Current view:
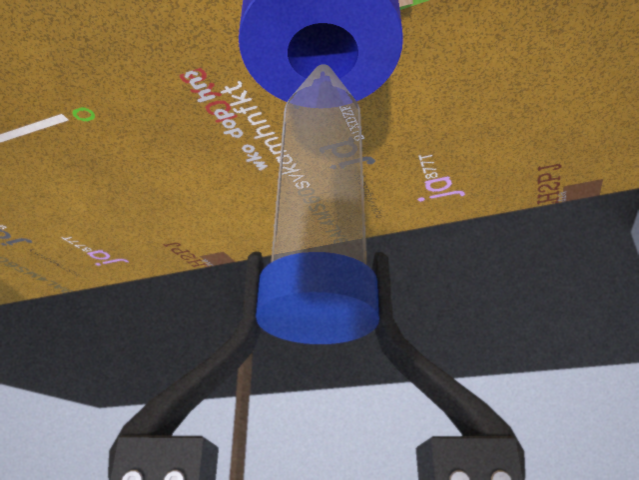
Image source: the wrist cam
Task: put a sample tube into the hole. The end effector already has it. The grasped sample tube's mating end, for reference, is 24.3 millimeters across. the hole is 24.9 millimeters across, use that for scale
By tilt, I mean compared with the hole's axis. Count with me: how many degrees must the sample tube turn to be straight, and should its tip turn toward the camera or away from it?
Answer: 4 degrees, toward the camera.
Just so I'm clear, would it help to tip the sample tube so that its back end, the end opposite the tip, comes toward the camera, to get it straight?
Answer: No
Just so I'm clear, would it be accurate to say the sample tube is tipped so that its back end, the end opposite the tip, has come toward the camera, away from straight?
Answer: Yes
